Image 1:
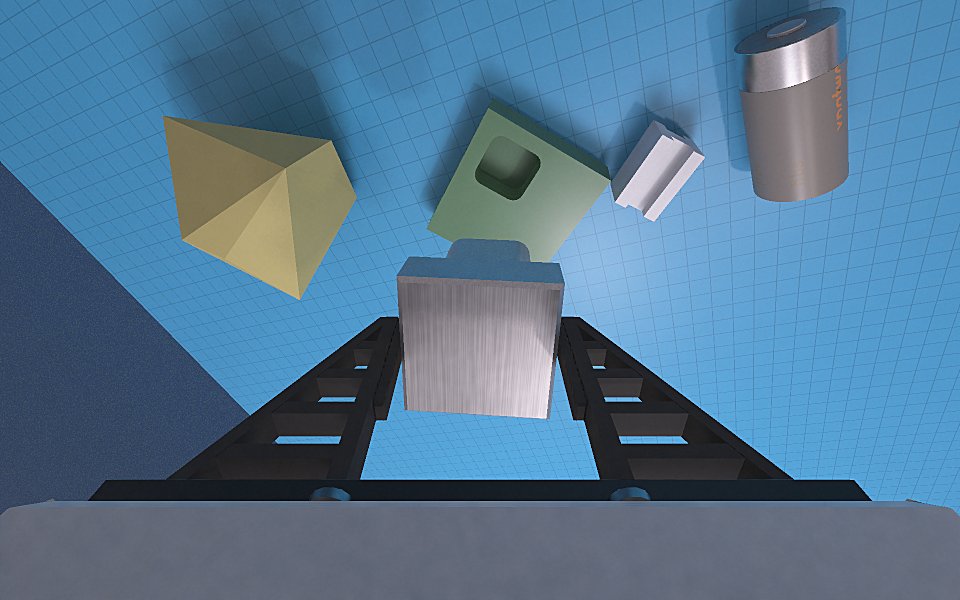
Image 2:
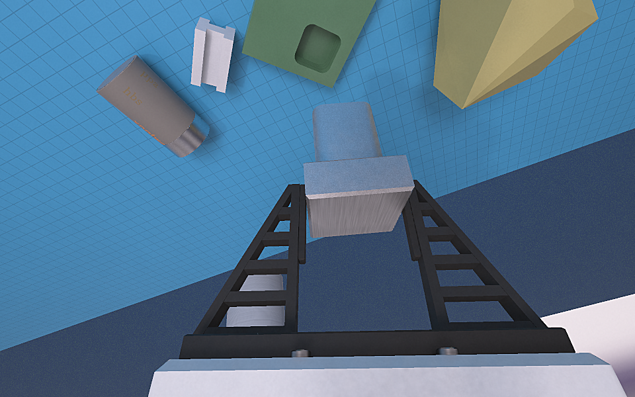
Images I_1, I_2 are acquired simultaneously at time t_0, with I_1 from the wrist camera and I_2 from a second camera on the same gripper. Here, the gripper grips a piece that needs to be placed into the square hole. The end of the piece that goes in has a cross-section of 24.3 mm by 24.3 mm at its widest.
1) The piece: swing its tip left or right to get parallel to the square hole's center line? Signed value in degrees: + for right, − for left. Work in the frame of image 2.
-7
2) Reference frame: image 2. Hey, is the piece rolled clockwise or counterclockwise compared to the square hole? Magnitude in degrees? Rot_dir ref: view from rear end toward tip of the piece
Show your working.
Across its tip, its midline runs from (312, 126) to (368, 122)
Matched to the square hole, that would run from (315, 116) to (364, 131)
So it's rolled about 28° counterclockwise
Final answer: 28° counterclockwise
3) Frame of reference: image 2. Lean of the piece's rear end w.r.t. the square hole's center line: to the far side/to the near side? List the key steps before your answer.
If it were straight, the piece would be seen about 35° from end-on
It's seen about 47° from end-on
Its rear end leans 47 - 35 = 12° to the far side, so its tip points to the near side
Final answer: far side
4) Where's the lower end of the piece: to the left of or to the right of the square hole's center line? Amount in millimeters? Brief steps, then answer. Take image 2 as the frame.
Tip at (340, 124), square hole at (317, 50)
Gap along the axis ≈ 85.2 mm
Pushed straight in, it lands at (315, 49)
Its miss has a component of 1.8 px left
Scale that way ≈ 1.62 px/mm
Offset = 1.8 / 1.62 = 1.1 mm
Final answer: 1.1 mm left
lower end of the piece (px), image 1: (488, 277)
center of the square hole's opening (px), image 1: (507, 169)
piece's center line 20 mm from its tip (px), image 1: (484, 305)
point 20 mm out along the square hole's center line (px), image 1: (503, 187)
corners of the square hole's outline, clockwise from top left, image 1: (496, 131), (545, 160), (516, 204), (470, 178)
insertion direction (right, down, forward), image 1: [0.13, -0.61, 0.78]
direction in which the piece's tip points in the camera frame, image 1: [0.07, -0.42, 0.91]
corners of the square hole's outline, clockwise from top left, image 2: (307, 21), (344, 38), (326, 75), (292, 61)
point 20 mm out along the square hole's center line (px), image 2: (322, 63)
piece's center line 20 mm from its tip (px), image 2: (346, 161)
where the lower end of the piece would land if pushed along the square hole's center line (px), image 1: (509, 170)
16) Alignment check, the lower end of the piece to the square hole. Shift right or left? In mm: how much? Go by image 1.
1.3 mm left
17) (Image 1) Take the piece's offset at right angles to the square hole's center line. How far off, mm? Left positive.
-1.3 mm
